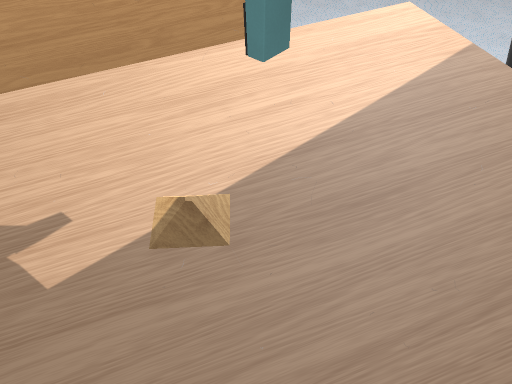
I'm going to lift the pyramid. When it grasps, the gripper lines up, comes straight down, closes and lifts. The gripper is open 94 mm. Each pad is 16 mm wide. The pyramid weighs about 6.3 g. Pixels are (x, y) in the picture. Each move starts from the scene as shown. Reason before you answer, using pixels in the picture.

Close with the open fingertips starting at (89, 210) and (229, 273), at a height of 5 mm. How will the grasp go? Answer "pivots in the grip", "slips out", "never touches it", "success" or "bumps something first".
Way in: clear.
The fingers overlap it by 1 mm from their tips.
They meet a corner or a slope.
That's too steep for friction to hold.
Answer: slips out

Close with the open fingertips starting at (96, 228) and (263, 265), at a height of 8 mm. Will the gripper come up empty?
Way in: clear.
Between the pads: nothing. They close 5 mm short of it.
Answer: Yes
